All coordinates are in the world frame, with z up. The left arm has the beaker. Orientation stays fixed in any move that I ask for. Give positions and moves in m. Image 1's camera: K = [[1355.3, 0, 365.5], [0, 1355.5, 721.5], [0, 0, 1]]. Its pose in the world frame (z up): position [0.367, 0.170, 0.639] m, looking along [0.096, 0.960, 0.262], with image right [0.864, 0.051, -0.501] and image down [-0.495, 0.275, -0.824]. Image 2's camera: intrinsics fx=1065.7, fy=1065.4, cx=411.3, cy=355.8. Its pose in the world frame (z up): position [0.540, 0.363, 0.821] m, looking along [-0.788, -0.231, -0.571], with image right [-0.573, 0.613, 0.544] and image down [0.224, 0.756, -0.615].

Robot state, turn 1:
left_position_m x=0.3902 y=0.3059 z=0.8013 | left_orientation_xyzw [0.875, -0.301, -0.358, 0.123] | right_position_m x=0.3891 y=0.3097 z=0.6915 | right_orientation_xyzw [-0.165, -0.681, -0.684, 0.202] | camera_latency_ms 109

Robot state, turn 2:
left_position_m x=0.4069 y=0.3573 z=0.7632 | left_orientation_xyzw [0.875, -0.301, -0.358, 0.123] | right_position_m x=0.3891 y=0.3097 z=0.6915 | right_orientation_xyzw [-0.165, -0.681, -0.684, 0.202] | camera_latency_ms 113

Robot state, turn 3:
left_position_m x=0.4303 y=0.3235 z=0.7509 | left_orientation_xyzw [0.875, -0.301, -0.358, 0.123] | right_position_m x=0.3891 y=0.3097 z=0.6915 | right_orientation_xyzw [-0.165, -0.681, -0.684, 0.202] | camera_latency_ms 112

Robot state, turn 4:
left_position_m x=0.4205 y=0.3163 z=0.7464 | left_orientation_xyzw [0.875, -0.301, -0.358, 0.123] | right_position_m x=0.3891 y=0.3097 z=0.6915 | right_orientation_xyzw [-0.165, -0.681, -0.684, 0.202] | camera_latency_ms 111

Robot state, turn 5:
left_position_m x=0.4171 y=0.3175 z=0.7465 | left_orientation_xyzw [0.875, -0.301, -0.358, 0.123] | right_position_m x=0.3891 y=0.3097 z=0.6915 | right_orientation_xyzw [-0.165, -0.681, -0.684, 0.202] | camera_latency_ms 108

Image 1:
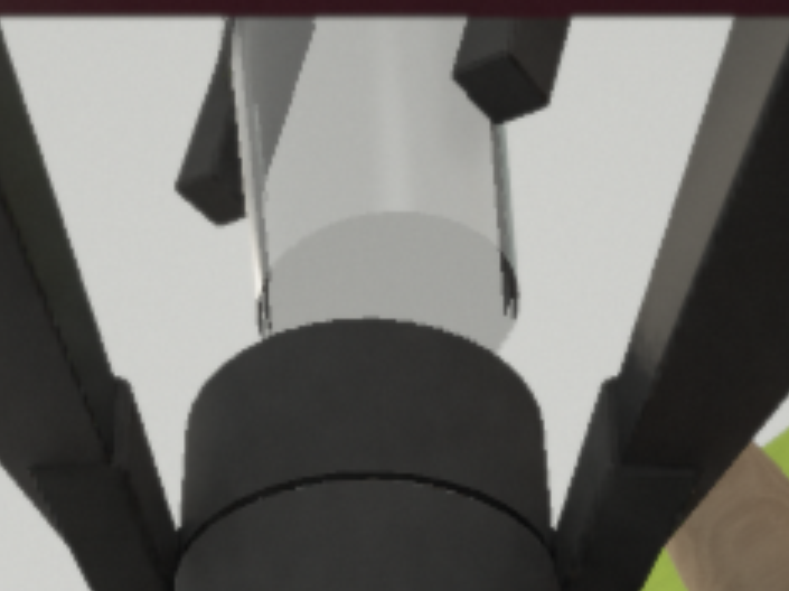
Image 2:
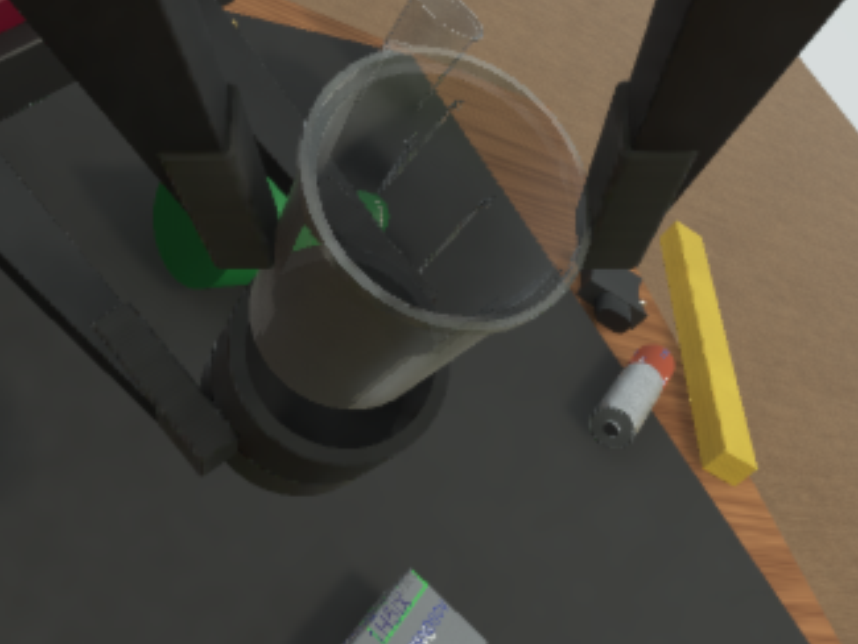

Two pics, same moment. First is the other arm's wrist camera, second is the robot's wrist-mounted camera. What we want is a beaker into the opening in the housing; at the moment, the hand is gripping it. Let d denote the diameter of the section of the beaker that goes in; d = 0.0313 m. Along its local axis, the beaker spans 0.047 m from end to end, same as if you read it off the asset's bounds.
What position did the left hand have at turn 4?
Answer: x=0.4205 y=0.3163 z=0.7464
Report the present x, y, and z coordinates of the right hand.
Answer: x=0.3891 y=0.3097 z=0.6915
